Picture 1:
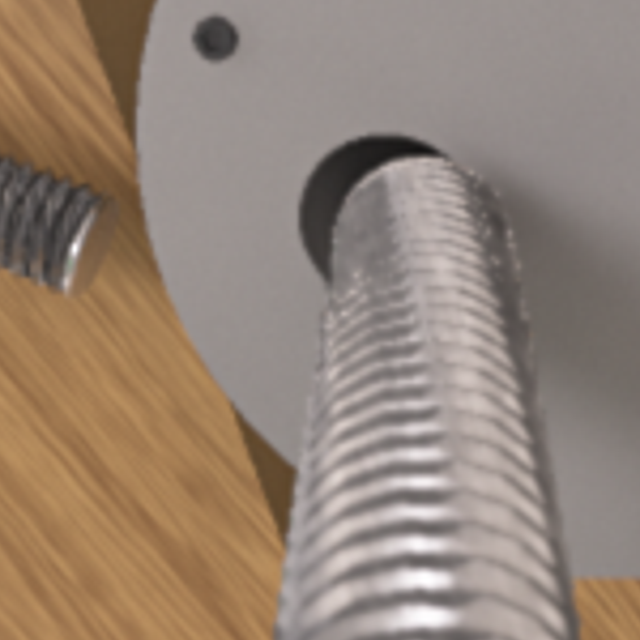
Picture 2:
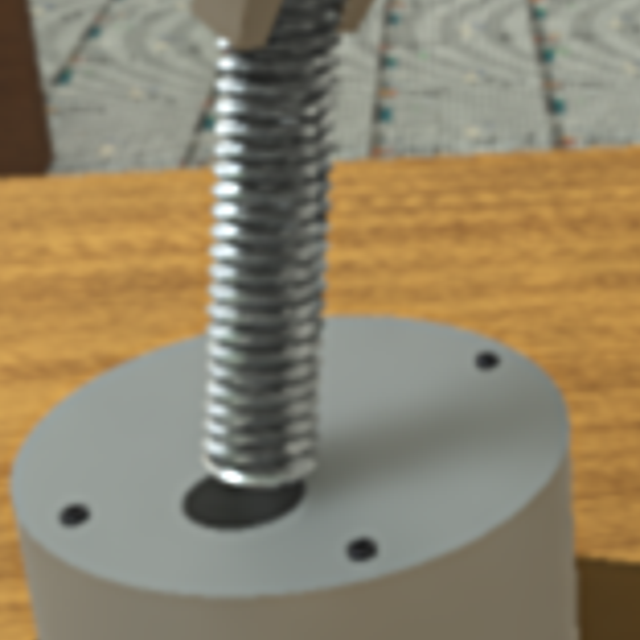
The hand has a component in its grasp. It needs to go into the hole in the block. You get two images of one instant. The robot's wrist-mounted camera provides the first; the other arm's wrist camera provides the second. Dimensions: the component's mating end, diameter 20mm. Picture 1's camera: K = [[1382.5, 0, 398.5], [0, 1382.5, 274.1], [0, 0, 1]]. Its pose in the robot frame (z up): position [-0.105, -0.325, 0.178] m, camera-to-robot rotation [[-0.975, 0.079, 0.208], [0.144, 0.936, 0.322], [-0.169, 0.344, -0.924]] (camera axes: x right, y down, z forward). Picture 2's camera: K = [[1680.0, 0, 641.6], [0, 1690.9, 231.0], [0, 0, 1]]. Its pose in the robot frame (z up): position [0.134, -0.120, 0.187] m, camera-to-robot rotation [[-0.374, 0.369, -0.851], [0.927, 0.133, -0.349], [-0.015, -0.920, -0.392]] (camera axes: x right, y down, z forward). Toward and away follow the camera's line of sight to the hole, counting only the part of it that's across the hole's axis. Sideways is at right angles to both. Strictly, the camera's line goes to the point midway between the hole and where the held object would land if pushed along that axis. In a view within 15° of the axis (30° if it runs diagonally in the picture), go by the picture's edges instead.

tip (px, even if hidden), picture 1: (423, 237)
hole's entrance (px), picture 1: (389, 224)
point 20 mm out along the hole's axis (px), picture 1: (354, 286)
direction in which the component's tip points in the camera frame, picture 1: [0.01, -0.40, 0.92]
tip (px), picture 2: (259, 464)
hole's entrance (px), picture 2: (244, 496)
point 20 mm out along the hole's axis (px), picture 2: (231, 394)
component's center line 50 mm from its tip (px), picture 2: (272, 188)
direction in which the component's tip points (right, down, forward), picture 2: [-0.11, 0.95, 0.29]
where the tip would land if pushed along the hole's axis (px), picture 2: (261, 484)
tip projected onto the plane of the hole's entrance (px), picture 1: (428, 226)
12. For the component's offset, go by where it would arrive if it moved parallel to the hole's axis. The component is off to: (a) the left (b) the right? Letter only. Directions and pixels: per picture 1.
b
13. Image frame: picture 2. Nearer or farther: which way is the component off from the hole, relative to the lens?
Farther
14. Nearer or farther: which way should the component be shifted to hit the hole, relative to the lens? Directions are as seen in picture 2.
Nearer
